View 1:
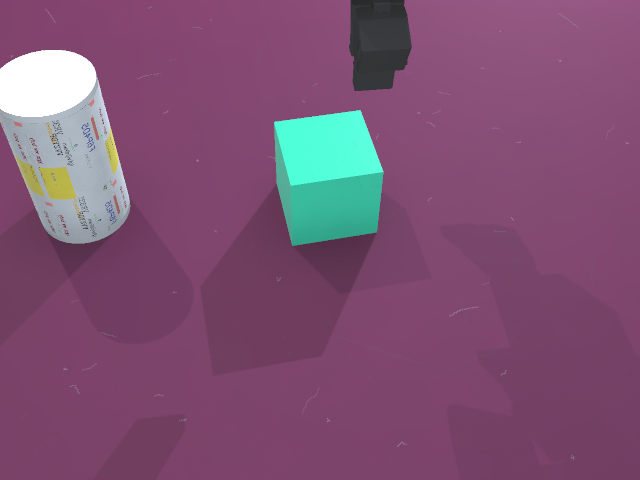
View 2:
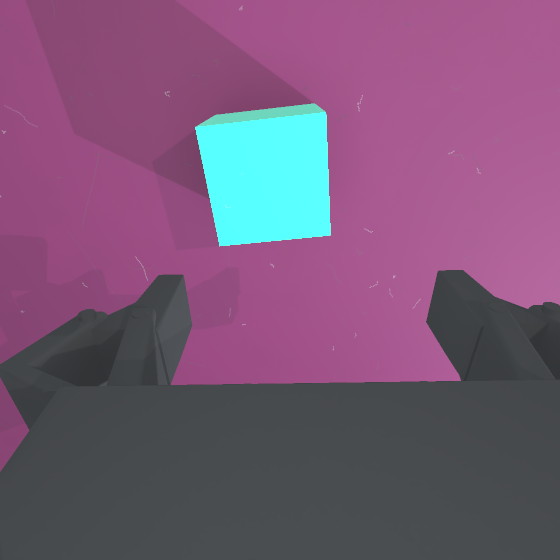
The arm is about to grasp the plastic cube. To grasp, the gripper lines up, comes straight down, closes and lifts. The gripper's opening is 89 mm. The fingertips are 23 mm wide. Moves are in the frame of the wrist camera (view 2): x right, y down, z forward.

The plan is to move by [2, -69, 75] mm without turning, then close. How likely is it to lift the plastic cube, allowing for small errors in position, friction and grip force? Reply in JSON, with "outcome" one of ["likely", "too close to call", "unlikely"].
{"outcome": "unlikely"}
